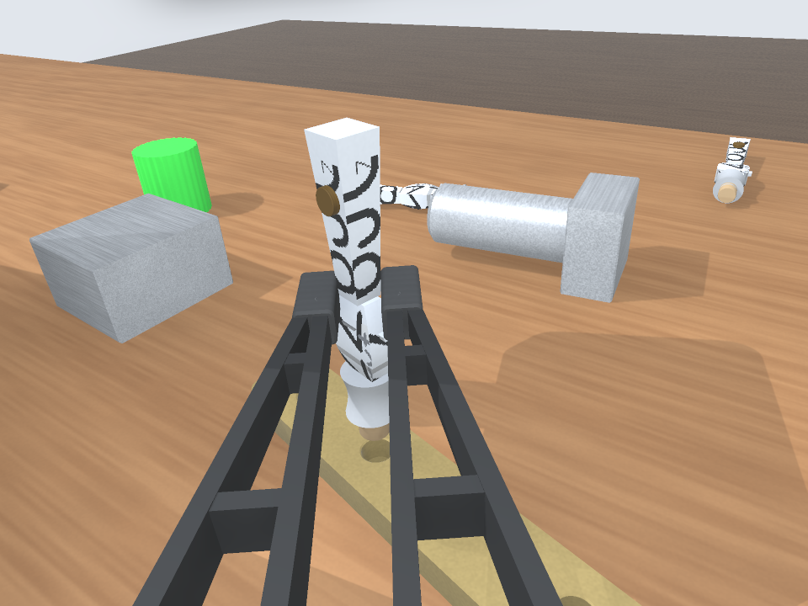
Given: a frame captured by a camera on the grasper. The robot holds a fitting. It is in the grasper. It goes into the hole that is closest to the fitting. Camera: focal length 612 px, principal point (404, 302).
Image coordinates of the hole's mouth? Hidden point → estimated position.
(377, 449)

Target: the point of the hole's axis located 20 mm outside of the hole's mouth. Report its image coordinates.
(369, 383)

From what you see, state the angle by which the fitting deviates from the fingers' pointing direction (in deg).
90

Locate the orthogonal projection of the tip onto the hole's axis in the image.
(374, 424)

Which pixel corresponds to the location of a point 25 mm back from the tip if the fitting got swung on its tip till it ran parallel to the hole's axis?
(364, 339)

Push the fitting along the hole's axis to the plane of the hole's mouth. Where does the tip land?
(377, 455)

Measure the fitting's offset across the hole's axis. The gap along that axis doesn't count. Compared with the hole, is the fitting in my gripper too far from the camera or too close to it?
It's too close to the camera.

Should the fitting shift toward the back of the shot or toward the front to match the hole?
Toward the back
